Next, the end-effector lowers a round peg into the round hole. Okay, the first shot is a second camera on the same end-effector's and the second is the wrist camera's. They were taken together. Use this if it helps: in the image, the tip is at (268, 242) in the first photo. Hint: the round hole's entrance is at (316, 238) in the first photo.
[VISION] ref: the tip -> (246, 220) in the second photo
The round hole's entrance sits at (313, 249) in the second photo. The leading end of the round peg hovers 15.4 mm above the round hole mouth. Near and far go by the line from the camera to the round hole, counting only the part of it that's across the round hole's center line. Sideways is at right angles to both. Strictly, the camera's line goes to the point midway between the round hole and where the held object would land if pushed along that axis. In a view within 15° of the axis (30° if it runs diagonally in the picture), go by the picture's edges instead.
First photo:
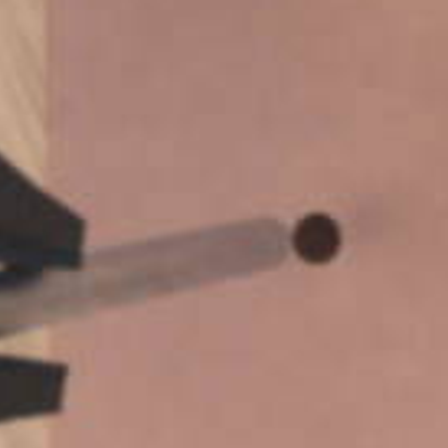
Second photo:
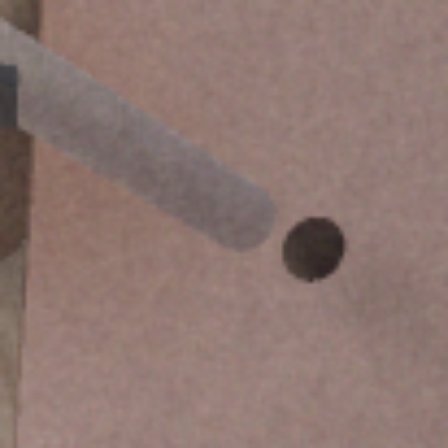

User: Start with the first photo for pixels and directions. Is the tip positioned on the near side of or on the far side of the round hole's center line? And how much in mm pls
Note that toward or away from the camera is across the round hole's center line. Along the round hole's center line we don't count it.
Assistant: 0 mm
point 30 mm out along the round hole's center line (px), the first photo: (213, 262)
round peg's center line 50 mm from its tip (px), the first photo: (54, 291)
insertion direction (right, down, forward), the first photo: [0.56, -0.24, 0.80]
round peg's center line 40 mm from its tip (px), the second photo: (43, 94)
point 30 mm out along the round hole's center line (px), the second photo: (181, 168)
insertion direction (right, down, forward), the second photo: [0.56, 0.19, 0.81]
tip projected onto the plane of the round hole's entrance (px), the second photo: (311, 258)
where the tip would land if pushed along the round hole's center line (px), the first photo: (318, 231)
